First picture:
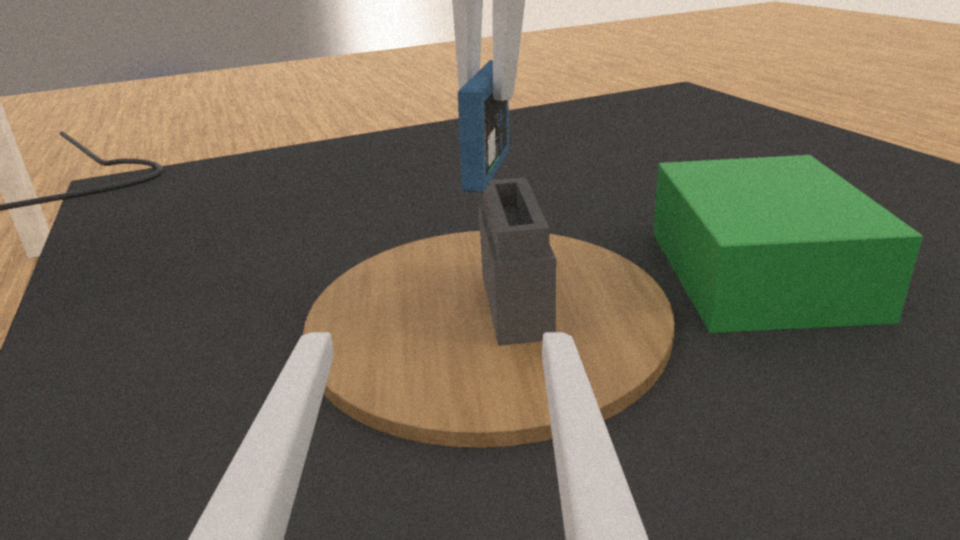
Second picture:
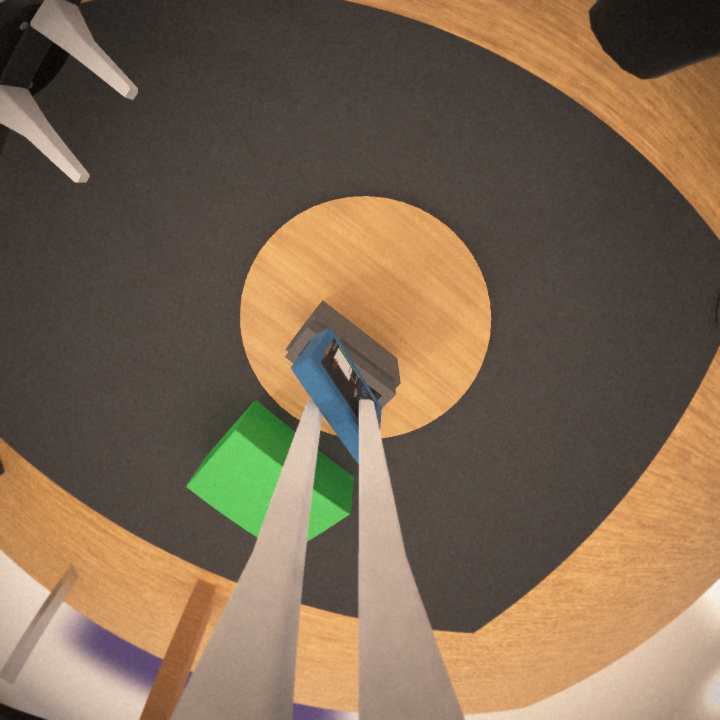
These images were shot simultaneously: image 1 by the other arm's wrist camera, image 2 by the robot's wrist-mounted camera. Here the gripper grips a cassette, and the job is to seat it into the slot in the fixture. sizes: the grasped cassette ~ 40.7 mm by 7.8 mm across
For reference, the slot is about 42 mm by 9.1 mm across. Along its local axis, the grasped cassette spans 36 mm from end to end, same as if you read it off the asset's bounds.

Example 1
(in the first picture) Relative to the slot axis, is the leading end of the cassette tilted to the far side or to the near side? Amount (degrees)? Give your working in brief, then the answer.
If it were straight, the cassette would be seen about 70° from end-on
It's seen about 68° from end-on
Its tail end leans 70 - 68 = 2° to the near side, so its leading end points to the far side
Answer: far side, 2 degrees

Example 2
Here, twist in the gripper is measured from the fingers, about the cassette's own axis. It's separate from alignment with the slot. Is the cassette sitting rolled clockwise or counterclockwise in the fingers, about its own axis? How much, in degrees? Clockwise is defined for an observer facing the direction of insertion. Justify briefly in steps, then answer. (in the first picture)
Across its leading end, its midline runs from (479, 171) to (494, 172)
Square in the fingers, that would run from (481, 169) to (492, 173)
So it's rolled about 31° counterclockwise
Answer: counterclockwise, 31 degrees

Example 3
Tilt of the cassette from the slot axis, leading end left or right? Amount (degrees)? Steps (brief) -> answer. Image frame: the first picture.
Leading end at (487, 171)
30 mm back along its center line: (485, 91)
If it were straight, that would be at (483, 91)
The difference has a component of 1.8 px right
At about 2.84 px/mm, that's 1.8 / 2.84 = 0.6 mm
Its tail end leans asin(0.6 / 30) = 1° that way, so its leading end points left
Answer: left, 1 degree

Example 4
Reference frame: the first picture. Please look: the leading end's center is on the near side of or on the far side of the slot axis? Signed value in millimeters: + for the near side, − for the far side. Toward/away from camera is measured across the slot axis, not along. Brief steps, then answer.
The first picture: leading end at (487, 171), slot at (513, 202)
The second picture: leading end at (349, 371), slot at (340, 376)
Let g be the gap along the axis, d the offset away from the first picture's camera, and s the offset to the right in the first picture
s ≈ -9.3 mm
In the first picture it looks 11.7 mm out along the axis: 0.92 g + 0.39 d + 0.01 s = 11.7
In the second picture it looks 3.0 mm across the axis (right is positive): 0.86 d - 0.51 s = 3.0
Solving: g = 13.7 mm, d = -2.0 mm
Answer: 2.0

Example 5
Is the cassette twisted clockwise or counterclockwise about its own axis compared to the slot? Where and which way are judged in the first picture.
clockwise
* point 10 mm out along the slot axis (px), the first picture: (512, 177)
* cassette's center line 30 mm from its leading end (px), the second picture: (338, 406)
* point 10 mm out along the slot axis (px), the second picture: (338, 385)
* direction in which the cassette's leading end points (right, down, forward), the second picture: [0.09, -0.35, 0.93]
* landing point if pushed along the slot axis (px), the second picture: (351, 359)
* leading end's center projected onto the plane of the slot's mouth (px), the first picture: (488, 205)
